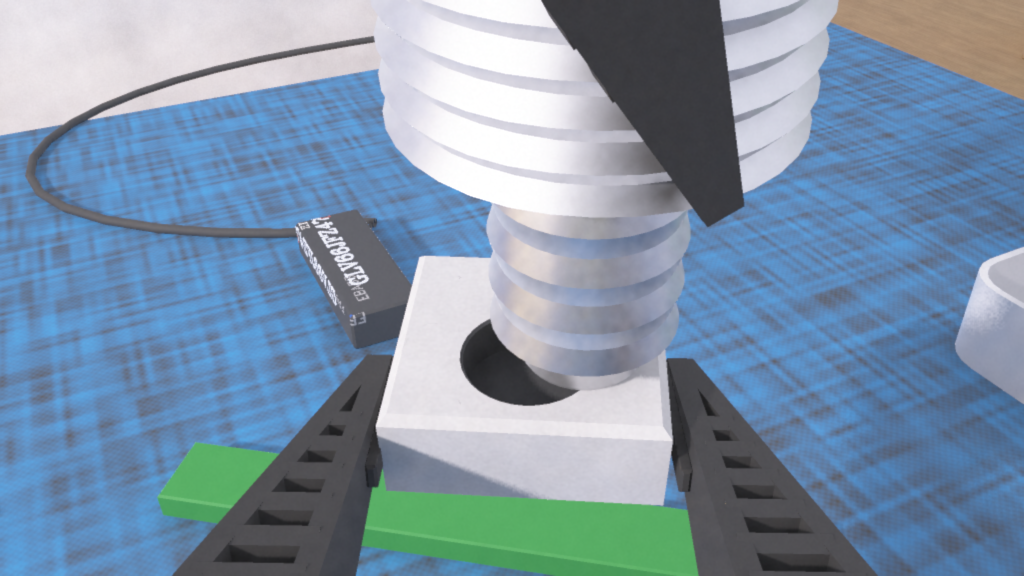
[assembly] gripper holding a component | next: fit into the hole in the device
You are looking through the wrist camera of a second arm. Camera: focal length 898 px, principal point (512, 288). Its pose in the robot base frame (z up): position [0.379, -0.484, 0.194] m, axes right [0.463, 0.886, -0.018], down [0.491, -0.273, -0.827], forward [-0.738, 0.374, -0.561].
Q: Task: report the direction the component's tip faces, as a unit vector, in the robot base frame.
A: [-0.08, 0.04, -1.00]
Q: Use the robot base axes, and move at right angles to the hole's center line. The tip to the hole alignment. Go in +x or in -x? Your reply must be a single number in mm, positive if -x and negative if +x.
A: +2.5
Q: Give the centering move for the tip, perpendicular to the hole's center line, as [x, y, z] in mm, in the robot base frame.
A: [-2.5, -8.1, -0.1]
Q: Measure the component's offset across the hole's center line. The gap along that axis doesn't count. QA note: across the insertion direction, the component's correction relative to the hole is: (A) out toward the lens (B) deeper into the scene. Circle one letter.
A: A
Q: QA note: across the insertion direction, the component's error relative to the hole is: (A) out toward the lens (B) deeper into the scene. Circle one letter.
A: B
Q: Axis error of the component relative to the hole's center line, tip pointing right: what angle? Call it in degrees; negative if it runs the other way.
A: 0
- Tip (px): (582, 347)
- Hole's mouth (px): (528, 355)
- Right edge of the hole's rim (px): (595, 356)
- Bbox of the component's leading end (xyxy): [522, 308, 642, 390]
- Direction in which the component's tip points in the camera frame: [0.01, 0.78, 0.63]
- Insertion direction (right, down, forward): [0.01, 0.78, 0.63]
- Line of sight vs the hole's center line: 47°
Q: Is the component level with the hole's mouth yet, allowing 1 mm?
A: Yes
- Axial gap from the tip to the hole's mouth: 0.1 mm
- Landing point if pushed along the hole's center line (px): (582, 347)
